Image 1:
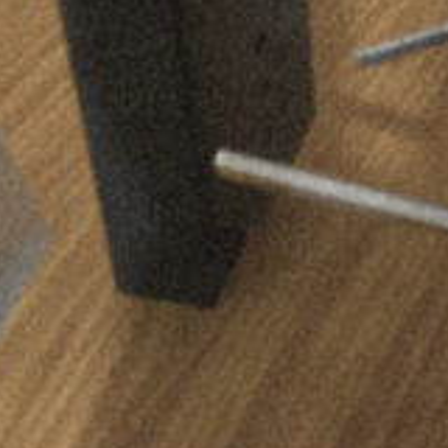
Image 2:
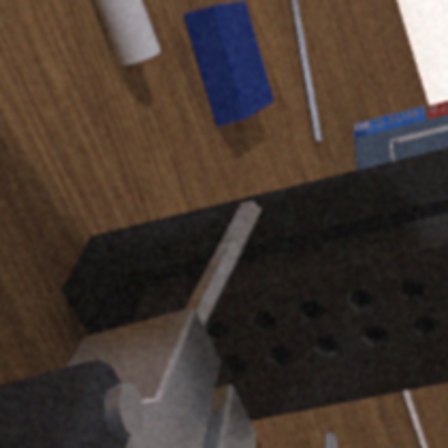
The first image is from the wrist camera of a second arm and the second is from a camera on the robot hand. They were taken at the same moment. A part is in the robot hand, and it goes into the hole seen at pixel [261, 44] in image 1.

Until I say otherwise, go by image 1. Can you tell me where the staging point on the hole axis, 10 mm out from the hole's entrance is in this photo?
(324, 53)

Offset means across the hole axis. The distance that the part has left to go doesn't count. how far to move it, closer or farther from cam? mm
farther, 17.6 mm

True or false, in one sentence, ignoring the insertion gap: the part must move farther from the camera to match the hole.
True, it must move farther from the camera.

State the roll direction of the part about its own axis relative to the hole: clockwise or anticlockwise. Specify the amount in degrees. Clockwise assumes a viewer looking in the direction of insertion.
Can't tell exactly from this view: somewhere between 24° clockwise and 5° anticlockwise. I'd look again from closer, or from another side.

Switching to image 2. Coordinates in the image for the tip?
(251, 209)

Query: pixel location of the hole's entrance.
(312, 311)

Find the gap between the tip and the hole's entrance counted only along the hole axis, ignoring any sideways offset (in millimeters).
2.0

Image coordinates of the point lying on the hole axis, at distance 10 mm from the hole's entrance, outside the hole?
(305, 351)

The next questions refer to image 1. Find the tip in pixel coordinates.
(220, 161)

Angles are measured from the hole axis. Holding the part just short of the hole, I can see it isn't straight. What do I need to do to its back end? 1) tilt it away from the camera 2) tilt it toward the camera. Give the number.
2

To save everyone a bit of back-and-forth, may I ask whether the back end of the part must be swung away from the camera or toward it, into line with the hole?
Toward

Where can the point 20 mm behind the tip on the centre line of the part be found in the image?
(357, 198)

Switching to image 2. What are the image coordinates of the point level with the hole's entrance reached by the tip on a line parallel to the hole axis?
(253, 203)

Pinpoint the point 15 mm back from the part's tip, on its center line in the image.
(221, 267)

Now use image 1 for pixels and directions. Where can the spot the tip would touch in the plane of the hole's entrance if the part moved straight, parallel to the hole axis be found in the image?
(206, 159)

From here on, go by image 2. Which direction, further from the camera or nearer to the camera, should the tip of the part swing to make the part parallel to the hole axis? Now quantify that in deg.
3° further
